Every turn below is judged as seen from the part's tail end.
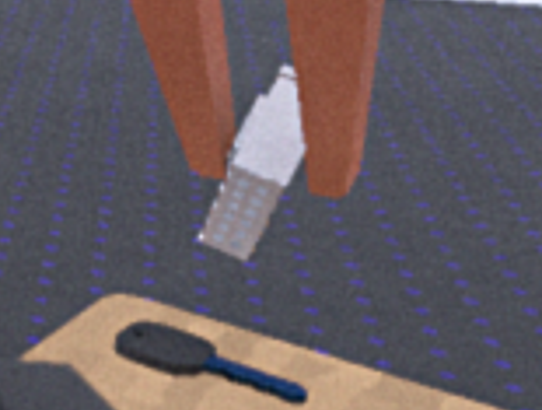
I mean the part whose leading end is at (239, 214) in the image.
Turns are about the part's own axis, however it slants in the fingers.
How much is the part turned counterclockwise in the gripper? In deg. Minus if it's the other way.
22

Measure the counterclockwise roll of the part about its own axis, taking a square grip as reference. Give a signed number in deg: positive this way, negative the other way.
22

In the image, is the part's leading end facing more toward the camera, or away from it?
Toward
